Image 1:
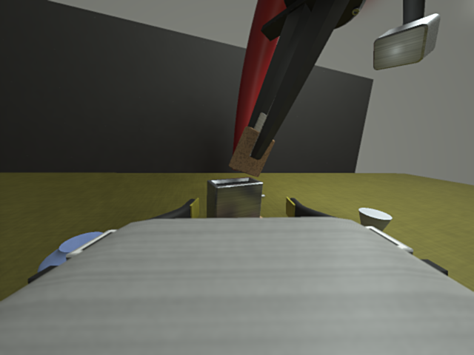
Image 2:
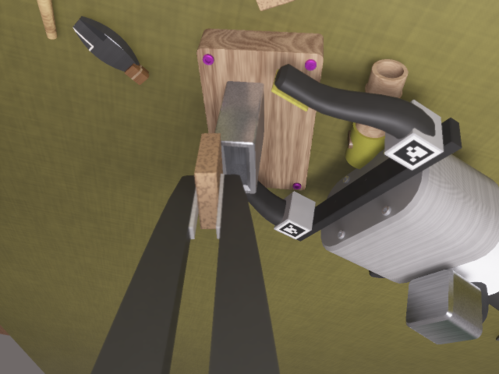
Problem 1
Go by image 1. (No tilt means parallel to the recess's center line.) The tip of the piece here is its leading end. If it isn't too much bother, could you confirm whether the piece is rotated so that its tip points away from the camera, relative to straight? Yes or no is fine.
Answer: No

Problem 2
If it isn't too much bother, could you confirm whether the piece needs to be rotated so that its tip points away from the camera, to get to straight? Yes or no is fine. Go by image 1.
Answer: Yes

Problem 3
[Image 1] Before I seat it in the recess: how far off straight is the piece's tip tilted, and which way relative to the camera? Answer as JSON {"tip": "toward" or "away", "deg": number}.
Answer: {"tip": "toward", "deg": 3}

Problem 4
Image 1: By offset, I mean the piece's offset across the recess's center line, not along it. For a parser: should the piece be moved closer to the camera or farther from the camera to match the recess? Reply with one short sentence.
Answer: It should be moved closer to the camera.

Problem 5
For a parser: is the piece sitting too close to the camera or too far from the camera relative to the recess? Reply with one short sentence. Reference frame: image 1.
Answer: It is too far from the camera.

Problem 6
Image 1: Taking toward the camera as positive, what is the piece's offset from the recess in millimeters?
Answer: -13.4 mm

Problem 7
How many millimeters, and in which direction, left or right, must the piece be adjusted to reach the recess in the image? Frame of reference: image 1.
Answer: 5.9 mm, left

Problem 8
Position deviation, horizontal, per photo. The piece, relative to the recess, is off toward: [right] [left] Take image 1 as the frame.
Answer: Right

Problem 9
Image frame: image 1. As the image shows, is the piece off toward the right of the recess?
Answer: Yes

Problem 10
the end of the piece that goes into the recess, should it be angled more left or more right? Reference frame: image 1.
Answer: right

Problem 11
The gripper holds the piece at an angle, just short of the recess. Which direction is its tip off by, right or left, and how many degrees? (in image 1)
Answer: Left, 20 degrees
